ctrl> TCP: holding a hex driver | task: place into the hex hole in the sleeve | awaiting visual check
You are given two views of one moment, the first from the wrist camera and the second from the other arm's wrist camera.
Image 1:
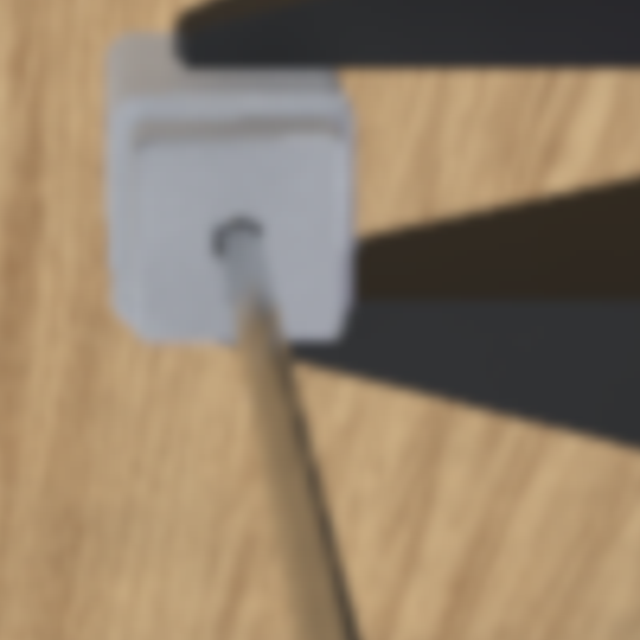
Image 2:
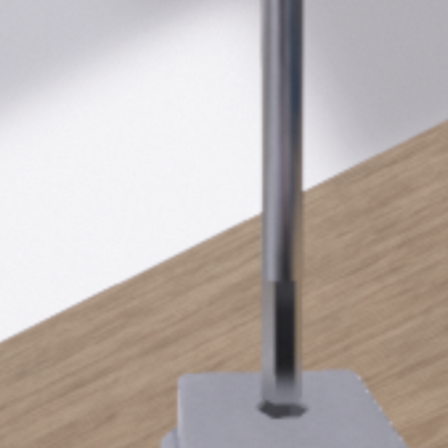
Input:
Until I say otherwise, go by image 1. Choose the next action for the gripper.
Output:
It's lined up and straight, so slide it straight in.
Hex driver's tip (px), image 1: (240, 245)
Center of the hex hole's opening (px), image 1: (239, 242)
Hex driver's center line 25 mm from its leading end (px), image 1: (274, 398)
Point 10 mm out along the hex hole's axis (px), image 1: (251, 297)
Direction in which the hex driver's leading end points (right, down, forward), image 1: [0.00, -0.29, 0.96]
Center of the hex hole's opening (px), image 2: (282, 407)
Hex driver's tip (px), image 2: (282, 399)
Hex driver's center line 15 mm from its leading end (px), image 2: (282, 213)
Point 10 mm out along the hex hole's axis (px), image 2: (282, 283)
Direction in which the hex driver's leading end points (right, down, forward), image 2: [0.01, 1.00, 0.08]
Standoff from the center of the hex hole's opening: 0.6 mm
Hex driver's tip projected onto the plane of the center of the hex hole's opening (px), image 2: (282, 407)
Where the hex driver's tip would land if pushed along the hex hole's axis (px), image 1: (239, 242)
